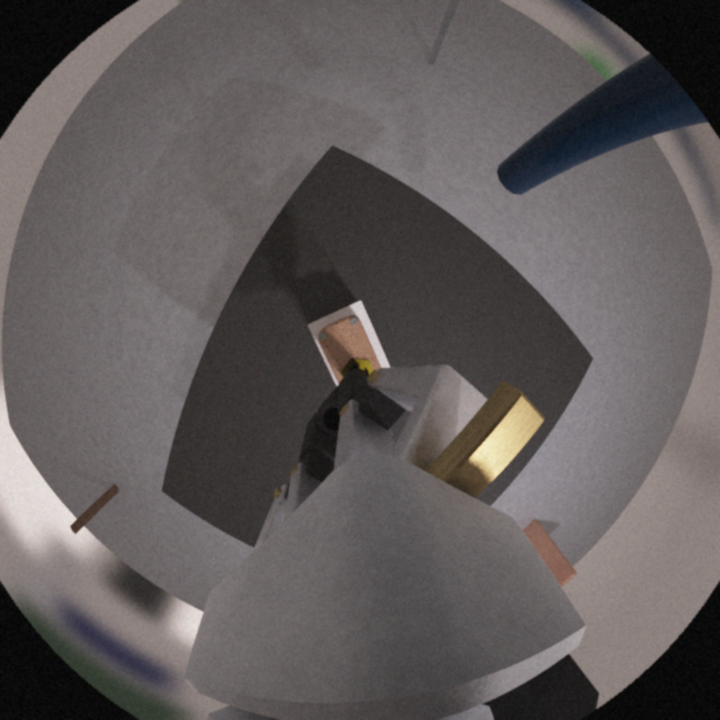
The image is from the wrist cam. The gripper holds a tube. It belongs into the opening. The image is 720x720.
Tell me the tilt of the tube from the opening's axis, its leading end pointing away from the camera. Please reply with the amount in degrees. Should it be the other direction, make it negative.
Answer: +7

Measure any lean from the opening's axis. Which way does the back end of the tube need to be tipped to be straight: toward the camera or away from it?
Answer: The back end needs to be tipped away from the camera.
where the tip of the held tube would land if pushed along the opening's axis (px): (357, 376)

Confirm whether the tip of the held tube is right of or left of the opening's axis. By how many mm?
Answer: 1.2 mm left
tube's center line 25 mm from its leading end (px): (354, 384)
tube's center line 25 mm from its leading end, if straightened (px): (358, 387)
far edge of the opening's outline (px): (359, 384)
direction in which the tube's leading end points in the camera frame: [0.08, -0.10, 0.99]
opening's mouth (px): (358, 374)
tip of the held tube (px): (357, 378)
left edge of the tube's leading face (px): (347, 379)
